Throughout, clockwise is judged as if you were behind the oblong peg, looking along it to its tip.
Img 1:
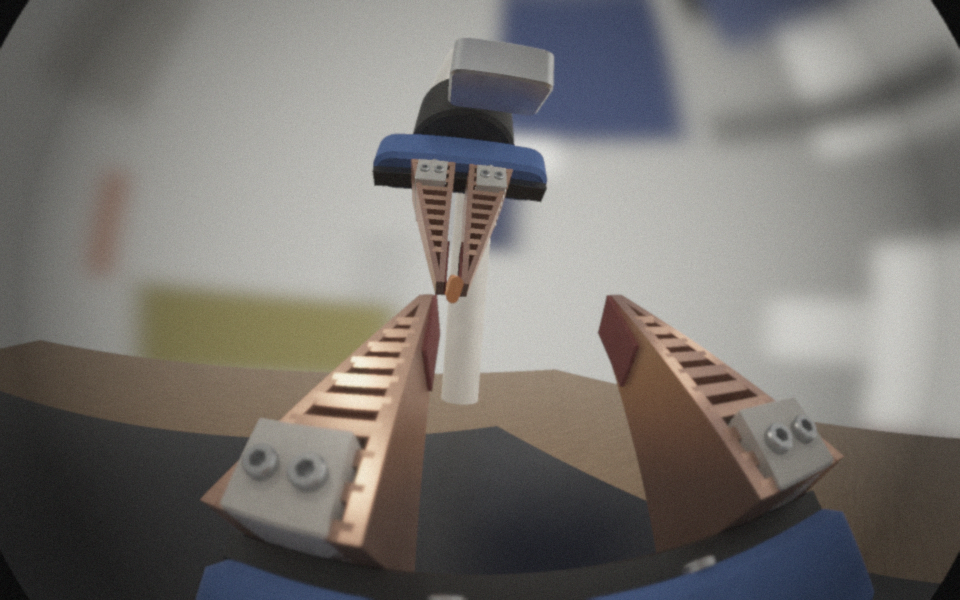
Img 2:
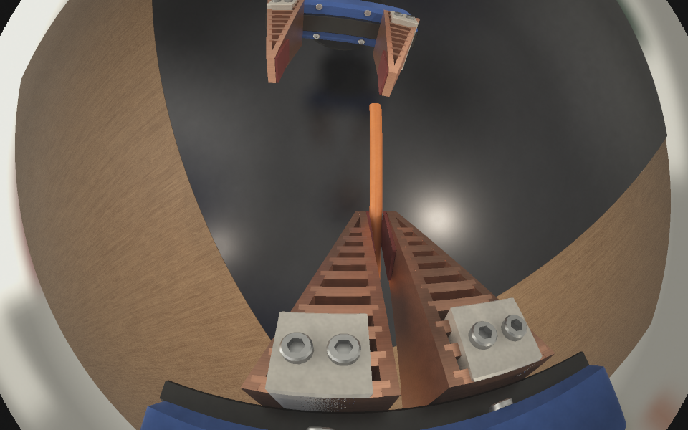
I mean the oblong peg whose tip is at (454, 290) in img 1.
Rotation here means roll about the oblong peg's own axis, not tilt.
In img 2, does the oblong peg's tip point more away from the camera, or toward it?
away
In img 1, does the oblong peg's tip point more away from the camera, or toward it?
toward
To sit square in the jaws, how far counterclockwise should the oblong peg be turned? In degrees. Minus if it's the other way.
-14
